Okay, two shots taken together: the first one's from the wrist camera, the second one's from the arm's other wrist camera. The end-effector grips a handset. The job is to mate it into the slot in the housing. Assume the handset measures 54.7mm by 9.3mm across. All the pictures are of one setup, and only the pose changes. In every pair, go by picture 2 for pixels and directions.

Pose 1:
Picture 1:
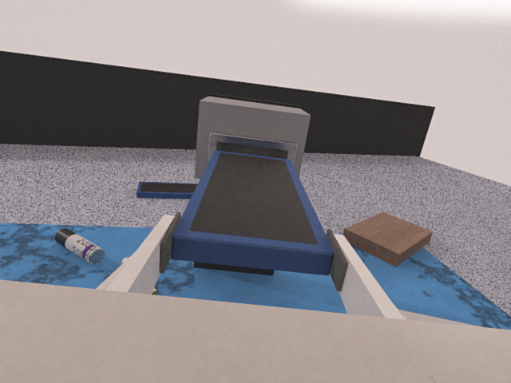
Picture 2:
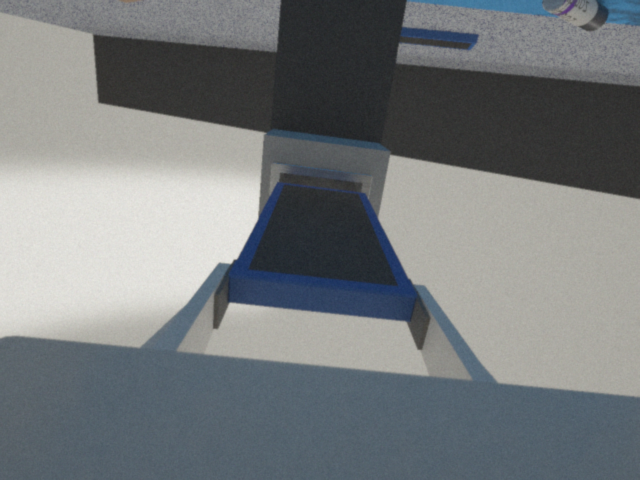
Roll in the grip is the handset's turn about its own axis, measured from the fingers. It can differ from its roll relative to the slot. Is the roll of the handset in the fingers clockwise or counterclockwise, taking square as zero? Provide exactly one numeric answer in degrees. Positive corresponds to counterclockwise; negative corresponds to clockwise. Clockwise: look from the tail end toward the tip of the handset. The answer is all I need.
0.0
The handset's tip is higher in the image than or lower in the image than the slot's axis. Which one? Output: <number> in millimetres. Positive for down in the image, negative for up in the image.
0
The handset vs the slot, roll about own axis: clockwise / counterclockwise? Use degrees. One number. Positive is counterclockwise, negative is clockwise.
0.0
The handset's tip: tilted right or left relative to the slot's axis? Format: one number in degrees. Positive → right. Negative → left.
0.0
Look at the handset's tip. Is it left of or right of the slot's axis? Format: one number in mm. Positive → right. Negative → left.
0
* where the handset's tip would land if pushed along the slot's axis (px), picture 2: [320, 185]

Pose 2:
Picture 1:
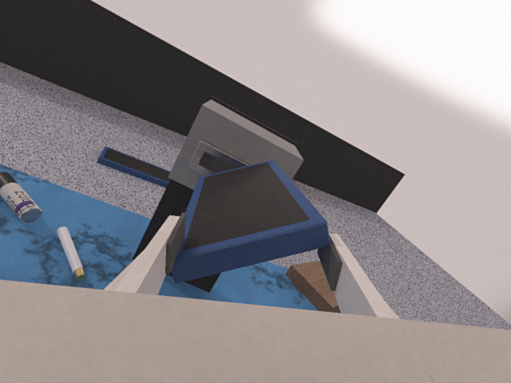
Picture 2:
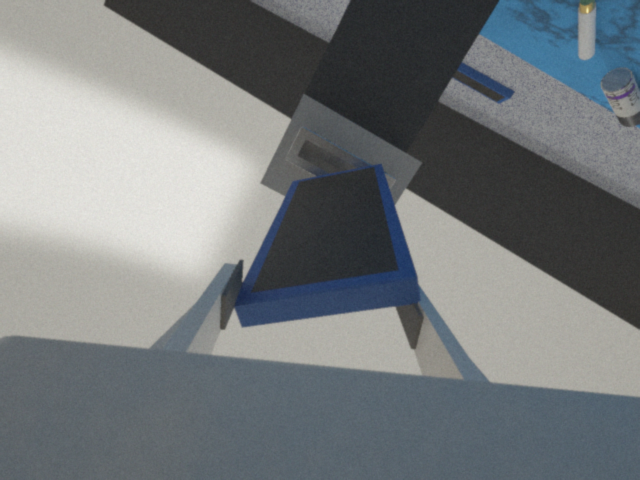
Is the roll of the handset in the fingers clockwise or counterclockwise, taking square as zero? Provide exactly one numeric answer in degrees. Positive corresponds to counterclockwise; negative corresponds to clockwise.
+19.9
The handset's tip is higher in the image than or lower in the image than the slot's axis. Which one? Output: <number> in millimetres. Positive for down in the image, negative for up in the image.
+4
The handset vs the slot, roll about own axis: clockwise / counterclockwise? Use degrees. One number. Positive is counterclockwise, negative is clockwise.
+41.0
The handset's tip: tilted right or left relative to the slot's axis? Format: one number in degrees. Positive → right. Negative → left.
+4.4
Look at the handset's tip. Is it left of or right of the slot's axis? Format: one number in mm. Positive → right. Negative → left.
-3
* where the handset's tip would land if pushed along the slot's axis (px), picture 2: [337, 175]

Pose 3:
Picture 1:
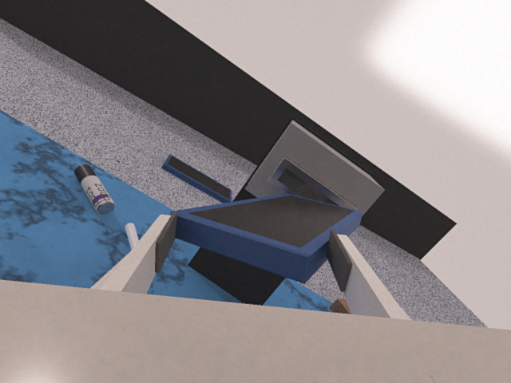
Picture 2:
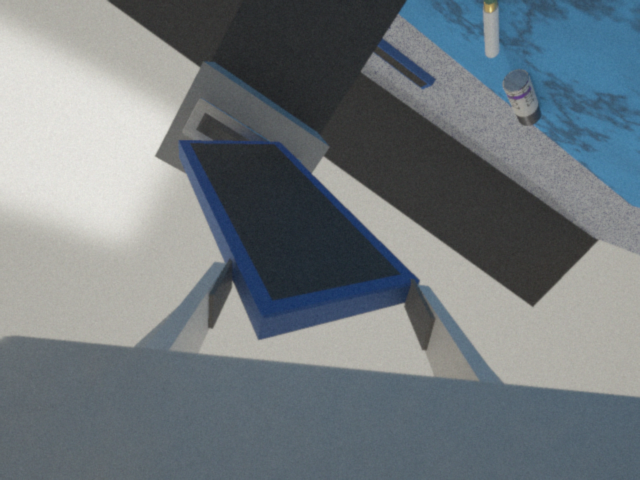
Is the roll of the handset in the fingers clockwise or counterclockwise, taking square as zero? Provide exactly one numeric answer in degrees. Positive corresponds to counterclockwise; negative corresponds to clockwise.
-3.4
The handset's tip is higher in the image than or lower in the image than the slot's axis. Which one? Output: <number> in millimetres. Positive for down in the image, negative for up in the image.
-4
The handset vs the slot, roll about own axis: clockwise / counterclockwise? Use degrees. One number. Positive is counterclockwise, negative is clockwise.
+26.7
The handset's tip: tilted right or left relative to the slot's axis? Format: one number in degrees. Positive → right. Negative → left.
-18.1
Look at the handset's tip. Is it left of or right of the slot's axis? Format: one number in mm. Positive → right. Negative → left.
-6
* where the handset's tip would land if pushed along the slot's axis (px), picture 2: [233, 141]
